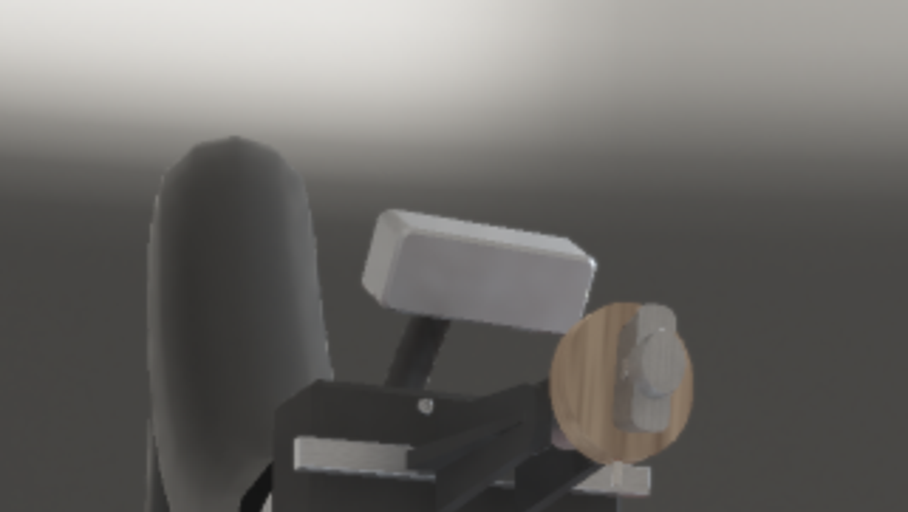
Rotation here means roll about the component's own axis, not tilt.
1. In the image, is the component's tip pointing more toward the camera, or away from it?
toward

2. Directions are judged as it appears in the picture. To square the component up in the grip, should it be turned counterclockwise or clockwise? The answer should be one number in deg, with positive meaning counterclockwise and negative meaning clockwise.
+5

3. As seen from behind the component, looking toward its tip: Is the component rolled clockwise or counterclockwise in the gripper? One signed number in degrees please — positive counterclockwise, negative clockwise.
+5
